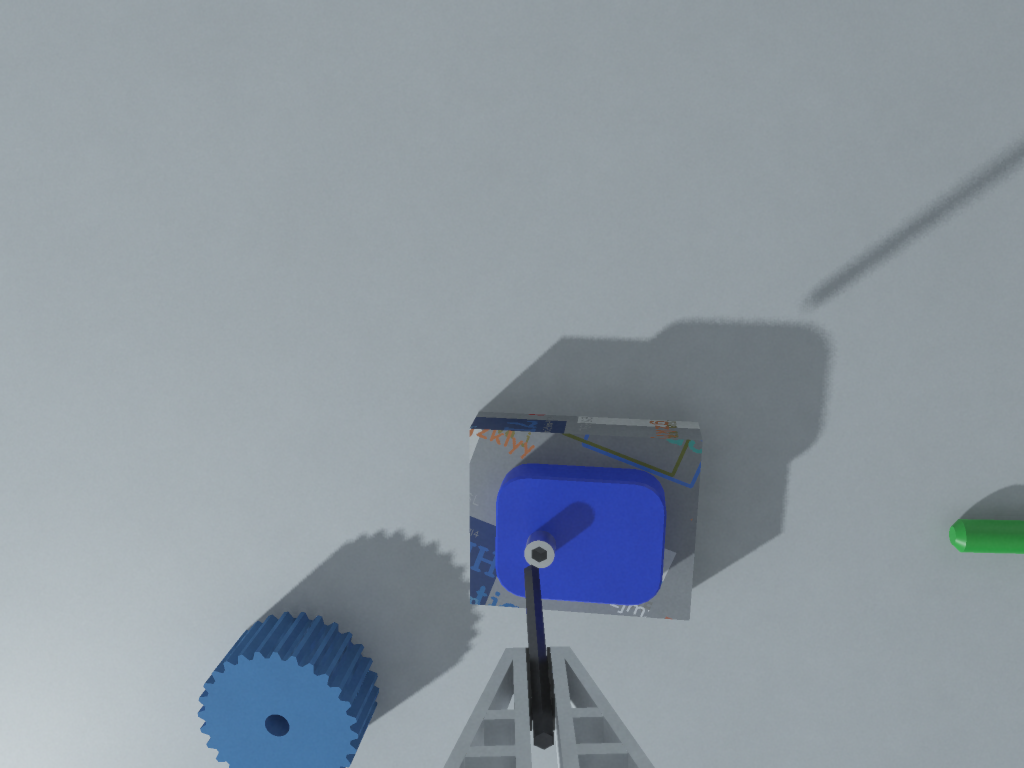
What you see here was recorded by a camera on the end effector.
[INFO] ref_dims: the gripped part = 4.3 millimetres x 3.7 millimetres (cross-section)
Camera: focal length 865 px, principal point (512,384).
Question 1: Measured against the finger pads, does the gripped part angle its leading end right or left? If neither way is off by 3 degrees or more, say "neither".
neither
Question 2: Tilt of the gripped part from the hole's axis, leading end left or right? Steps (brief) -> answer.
Leading end at (531,571)
50 mm back along its center line: (540,694)
If it were straight, that would be at (504,691)
The difference has a component of 36.0 px right
At about 5.08 px/mm, that's 36.0 / 5.08 = 7.1 mm
Its rear end leans asin(7.1 / 50) = 8° that way, so its leading end points left
Answer: left
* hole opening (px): (539,554)
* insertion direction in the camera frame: [0.13, -0.27, 0.95]
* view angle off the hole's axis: 27 degrees
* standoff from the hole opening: 10.0 mm
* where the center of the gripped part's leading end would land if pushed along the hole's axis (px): (535,553)
